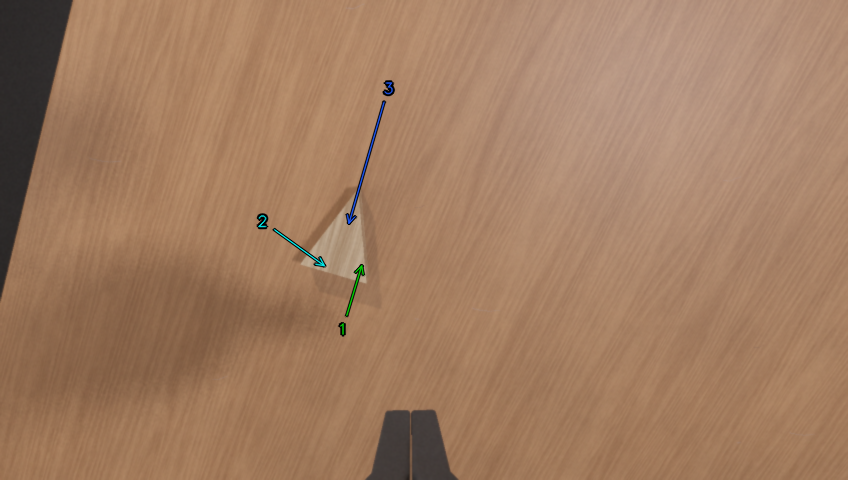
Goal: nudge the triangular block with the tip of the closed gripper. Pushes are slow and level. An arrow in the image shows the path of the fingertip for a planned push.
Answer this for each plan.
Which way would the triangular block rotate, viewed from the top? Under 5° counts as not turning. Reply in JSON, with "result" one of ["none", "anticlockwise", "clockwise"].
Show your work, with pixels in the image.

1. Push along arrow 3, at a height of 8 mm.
Center of mass: (343, 243)
Path: (384, 101) to (348, 223)
The line of the push goes through the center of mass.
That leaves almost no lever to turn it.
Answer: {"result": "none"}
